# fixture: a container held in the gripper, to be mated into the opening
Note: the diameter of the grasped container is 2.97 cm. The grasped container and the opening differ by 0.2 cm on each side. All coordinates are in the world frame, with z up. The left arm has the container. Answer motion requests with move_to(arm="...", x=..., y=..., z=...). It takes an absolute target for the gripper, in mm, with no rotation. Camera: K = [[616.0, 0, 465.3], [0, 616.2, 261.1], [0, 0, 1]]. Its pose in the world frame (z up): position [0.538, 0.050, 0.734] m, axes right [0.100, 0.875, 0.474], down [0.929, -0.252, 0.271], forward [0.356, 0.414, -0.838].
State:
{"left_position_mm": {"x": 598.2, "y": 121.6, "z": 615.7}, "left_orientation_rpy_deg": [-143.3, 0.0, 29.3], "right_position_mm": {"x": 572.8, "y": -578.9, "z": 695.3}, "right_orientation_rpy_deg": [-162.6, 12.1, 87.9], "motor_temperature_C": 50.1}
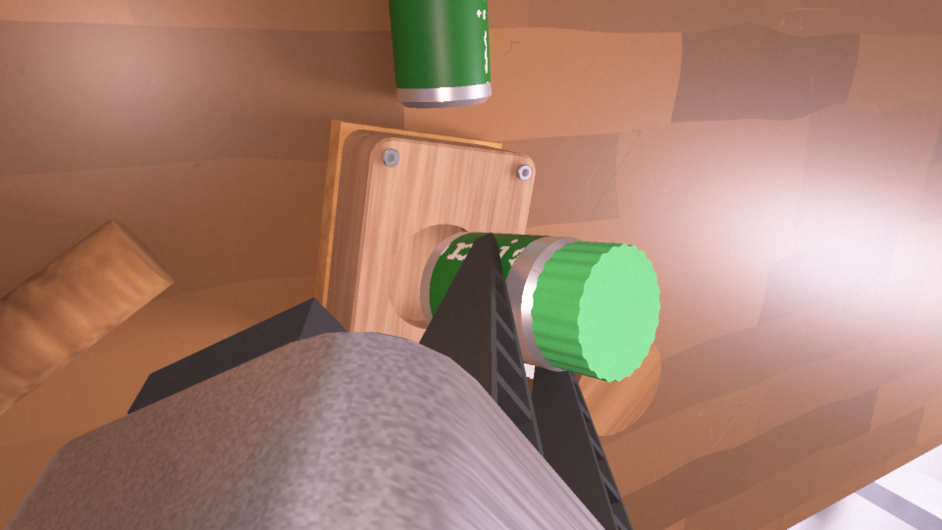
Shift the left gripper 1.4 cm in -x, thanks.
move_to(arm="left", x=584.2, y=121.6, z=615.7)
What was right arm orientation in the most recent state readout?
[-162.6, 12.1, 87.9]
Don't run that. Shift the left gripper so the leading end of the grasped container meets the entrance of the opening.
move_to(arm="left", x=604.8, y=126.7, z=590.6)
